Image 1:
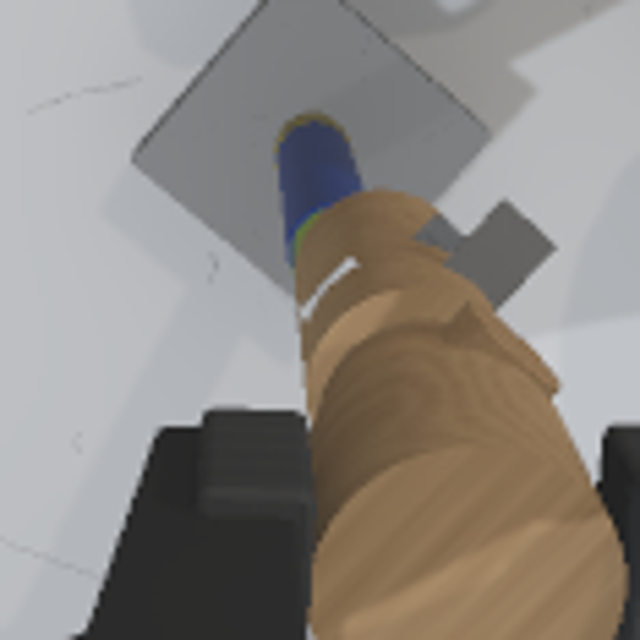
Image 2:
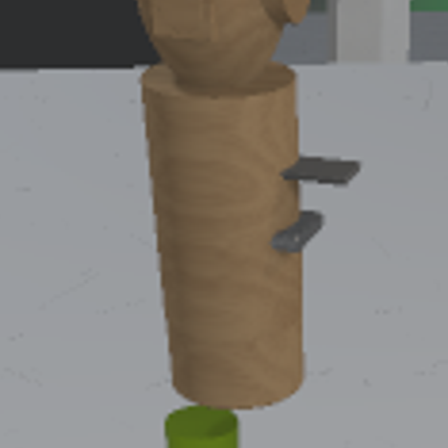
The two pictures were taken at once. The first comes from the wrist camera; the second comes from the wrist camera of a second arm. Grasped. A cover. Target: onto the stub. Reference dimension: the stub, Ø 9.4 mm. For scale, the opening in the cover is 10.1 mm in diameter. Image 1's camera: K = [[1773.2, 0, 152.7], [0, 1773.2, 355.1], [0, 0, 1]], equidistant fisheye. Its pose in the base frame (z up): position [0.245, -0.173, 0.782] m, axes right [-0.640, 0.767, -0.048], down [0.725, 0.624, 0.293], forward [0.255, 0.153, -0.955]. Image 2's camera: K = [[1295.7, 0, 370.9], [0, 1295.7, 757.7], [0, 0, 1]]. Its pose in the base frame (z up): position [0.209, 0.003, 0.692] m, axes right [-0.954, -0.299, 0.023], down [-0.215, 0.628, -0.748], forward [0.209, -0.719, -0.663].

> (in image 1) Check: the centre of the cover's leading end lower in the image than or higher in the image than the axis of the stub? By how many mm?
higher, 4.2 mm

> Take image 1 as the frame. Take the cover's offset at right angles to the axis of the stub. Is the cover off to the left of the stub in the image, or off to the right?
It's off to the right.

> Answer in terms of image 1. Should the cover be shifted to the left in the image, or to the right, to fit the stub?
It should be shifted to the left.

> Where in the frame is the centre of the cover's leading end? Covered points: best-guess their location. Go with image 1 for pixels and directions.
(380, 272)

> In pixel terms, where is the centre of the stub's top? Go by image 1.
(344, 298)

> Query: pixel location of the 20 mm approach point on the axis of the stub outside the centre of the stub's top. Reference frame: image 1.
(357, 358)

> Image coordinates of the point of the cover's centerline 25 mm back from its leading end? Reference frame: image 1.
(403, 354)

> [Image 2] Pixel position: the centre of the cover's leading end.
(238, 380)

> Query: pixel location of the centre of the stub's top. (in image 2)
(201, 421)

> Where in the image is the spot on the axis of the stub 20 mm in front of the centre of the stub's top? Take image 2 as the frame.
(190, 263)

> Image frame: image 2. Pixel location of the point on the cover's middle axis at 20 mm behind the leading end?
(227, 213)

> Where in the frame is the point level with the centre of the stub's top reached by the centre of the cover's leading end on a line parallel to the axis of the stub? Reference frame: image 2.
(240, 426)

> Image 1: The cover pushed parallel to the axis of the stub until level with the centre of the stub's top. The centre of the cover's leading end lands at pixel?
(375, 256)
